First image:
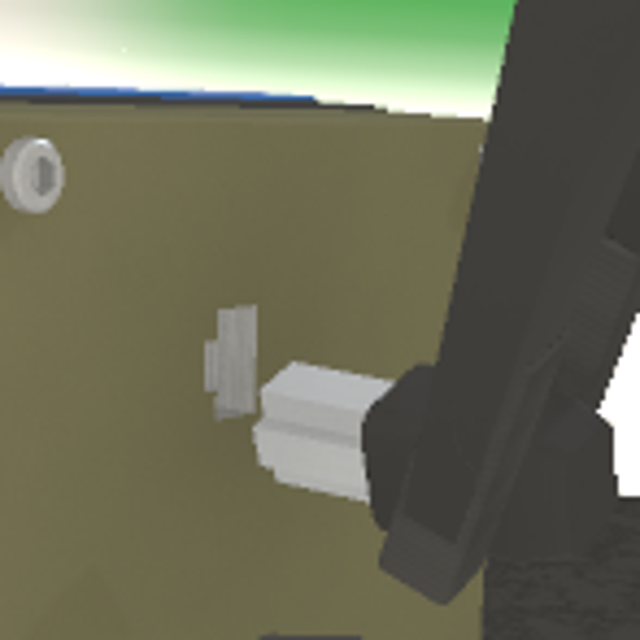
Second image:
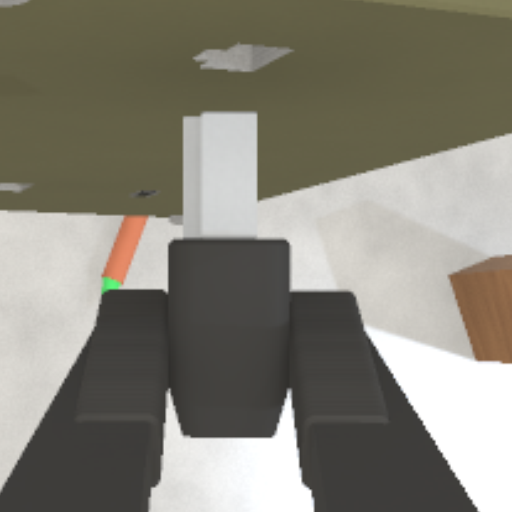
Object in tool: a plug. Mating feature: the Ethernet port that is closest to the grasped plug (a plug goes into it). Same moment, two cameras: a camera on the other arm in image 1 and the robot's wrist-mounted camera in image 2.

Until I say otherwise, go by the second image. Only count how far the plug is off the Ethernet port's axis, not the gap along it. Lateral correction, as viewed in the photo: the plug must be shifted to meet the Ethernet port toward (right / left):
Right

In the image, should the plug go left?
No

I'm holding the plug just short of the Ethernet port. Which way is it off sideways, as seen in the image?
Left.

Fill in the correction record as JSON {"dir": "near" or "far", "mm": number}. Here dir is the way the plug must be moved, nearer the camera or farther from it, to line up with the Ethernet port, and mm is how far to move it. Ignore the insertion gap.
{"dir": "near", "mm": 5.5}

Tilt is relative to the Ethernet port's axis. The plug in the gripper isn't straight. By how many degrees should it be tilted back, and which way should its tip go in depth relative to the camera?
3°, tip away from the camera

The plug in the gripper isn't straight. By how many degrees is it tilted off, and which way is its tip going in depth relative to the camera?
3°, tip toward the camera

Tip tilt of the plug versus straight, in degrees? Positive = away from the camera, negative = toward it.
-3°
